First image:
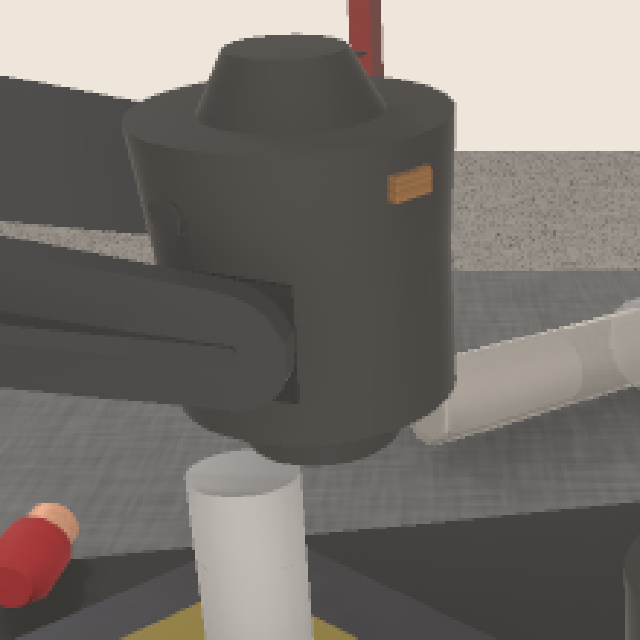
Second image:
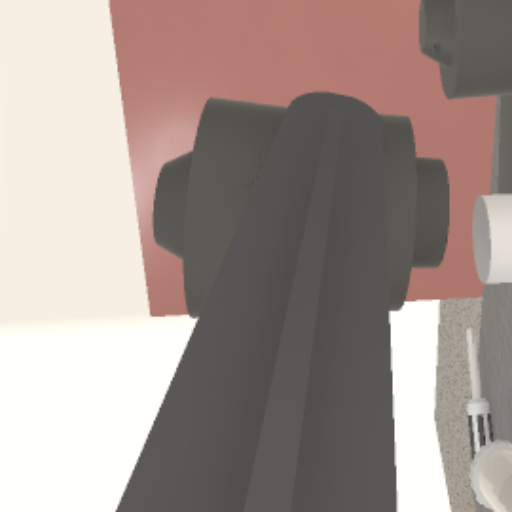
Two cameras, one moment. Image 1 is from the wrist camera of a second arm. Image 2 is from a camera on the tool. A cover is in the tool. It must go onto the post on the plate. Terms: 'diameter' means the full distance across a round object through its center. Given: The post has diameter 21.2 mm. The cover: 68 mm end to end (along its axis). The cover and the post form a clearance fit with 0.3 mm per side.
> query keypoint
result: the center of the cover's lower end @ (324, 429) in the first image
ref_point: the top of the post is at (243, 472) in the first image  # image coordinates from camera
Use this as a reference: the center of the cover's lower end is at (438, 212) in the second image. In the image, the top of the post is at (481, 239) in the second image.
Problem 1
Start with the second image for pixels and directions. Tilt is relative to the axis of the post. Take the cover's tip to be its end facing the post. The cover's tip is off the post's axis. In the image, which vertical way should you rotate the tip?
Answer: Up
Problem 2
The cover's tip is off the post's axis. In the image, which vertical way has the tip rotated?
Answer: Down
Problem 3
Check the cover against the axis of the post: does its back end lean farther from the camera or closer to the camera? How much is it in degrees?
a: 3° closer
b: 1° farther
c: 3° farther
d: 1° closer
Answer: a
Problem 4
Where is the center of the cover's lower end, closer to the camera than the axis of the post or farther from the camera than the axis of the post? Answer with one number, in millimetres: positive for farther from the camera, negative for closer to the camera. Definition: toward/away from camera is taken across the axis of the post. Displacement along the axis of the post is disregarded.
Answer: 13.9
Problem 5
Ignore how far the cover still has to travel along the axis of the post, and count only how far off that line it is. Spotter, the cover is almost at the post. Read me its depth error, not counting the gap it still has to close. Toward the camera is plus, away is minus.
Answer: -13.9 mm
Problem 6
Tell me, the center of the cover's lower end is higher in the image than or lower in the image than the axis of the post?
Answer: higher
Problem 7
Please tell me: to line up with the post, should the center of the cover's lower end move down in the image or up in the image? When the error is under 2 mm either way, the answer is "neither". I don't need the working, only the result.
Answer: down
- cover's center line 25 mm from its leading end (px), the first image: (311, 303)
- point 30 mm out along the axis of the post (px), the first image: (227, 318)
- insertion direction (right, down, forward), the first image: [-0.01, 0.89, 0.46]
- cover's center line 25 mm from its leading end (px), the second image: (342, 209)
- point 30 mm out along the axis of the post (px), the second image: (356, 244)
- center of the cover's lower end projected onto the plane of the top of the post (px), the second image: (468, 211)
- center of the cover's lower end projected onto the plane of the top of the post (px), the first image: (326, 469)
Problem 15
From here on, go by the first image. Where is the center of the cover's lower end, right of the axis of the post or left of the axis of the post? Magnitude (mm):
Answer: 15.5 mm right
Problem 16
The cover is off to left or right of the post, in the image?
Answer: Right
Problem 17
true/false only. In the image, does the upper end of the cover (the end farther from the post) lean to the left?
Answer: true
